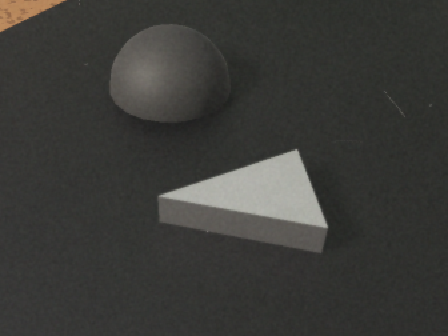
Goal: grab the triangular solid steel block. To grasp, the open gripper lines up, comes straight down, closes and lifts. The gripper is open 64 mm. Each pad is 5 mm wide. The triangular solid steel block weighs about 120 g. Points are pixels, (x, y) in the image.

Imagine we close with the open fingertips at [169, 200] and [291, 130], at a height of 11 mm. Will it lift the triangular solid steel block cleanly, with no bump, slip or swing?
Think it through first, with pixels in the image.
Way in: a finger hits the triangular solid steel block at [164, 194].
Answer: No
